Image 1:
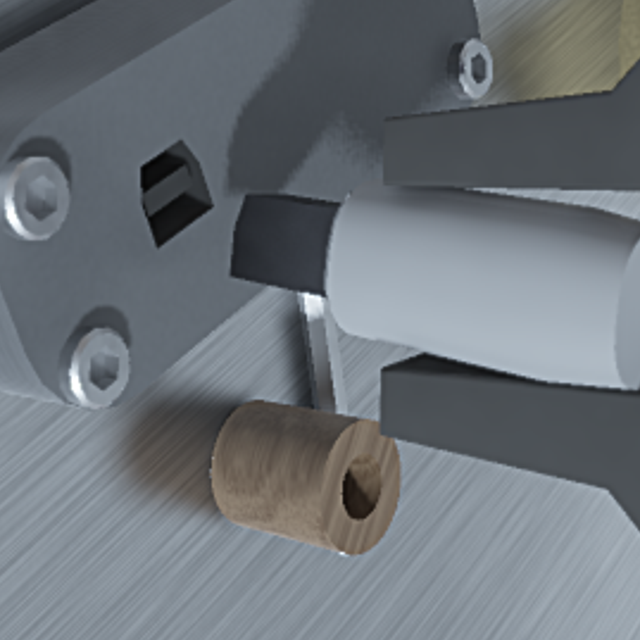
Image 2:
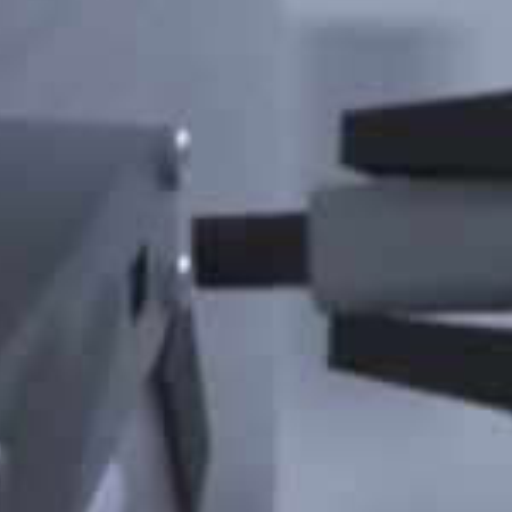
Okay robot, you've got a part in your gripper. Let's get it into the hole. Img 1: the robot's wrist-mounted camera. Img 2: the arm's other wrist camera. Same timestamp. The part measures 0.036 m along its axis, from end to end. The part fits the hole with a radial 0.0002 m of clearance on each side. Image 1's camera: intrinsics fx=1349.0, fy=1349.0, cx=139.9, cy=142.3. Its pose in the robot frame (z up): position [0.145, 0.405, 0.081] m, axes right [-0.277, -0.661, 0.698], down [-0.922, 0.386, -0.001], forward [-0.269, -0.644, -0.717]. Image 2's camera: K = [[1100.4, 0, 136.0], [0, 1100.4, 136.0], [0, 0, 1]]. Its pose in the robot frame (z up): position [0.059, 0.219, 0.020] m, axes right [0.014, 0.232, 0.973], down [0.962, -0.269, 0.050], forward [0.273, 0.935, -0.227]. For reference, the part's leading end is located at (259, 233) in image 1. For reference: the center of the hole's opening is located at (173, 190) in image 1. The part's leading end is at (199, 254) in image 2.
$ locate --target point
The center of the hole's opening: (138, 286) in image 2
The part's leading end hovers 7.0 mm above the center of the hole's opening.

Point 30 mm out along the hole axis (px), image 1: (458, 200)
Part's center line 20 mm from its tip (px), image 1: (457, 271)
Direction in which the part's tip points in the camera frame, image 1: [-0.73, -0.10, 0.68]
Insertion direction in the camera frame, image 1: [-0.70, 0.00, 0.72]
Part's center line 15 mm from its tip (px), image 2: (346, 250)
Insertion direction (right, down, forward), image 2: [-0.97, -0.05, 0.23]
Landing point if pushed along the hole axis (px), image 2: (133, 249)
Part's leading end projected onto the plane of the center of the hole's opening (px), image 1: (202, 230)
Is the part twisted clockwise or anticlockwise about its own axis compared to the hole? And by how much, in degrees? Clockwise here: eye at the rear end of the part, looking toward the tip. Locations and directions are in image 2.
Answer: 27° clockwise
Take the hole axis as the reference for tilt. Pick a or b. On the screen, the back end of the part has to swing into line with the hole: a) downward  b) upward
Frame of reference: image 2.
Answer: a
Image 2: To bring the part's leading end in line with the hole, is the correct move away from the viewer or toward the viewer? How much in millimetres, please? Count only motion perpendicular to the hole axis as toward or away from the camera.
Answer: 3.9 mm away
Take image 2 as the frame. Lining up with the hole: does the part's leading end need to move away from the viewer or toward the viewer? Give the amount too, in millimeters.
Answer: 3.9 mm away
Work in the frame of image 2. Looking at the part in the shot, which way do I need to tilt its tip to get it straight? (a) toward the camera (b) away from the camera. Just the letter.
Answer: a
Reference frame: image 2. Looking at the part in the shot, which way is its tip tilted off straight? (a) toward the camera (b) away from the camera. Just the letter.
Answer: b
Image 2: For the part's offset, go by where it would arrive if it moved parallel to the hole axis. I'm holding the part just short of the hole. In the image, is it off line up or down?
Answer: up
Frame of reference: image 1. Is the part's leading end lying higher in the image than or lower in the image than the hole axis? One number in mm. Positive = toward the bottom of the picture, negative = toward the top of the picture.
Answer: 3.5
